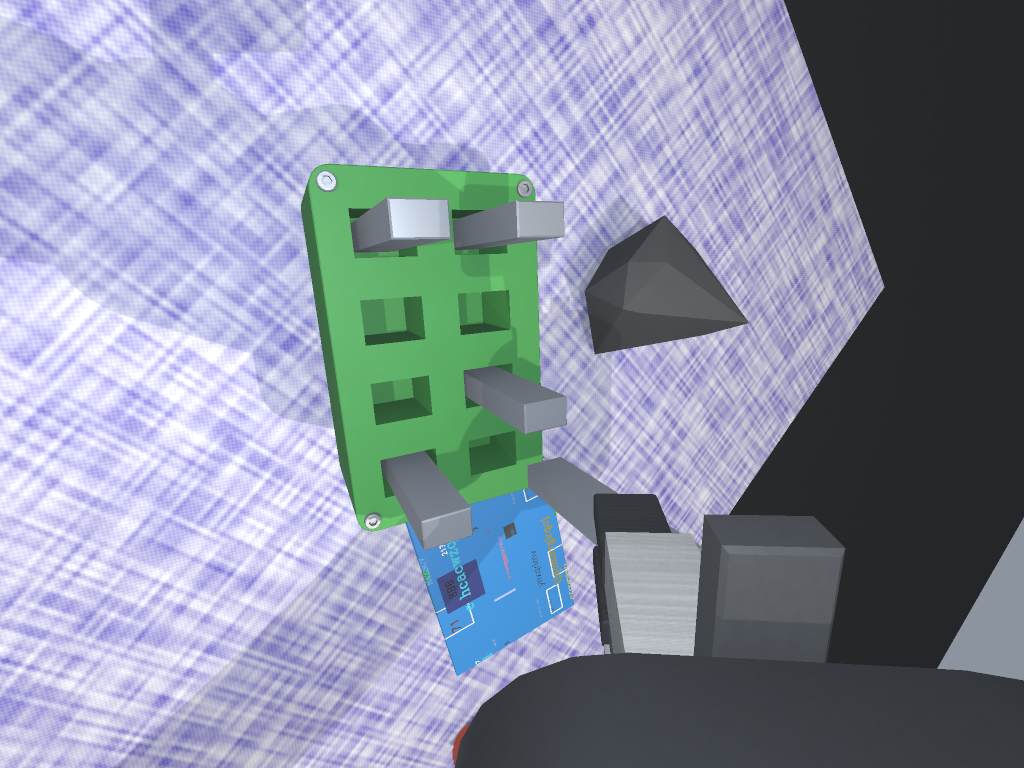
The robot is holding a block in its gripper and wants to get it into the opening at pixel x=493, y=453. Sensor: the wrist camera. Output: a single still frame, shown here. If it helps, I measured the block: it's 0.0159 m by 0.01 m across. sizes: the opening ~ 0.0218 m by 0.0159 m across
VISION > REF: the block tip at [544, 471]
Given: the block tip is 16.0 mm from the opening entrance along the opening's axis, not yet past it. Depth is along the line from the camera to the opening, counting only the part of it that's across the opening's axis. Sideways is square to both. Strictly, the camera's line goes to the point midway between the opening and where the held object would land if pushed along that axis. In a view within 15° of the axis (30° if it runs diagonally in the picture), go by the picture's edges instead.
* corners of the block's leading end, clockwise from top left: [527, 465], [559, 457], [559, 477], [528, 486]
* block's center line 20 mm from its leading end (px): [570, 491]
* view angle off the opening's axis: 32°
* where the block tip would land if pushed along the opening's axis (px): [525, 458]
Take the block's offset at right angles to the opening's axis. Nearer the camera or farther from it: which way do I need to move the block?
Nearer the camera.
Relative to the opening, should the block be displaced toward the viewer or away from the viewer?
Toward the viewer
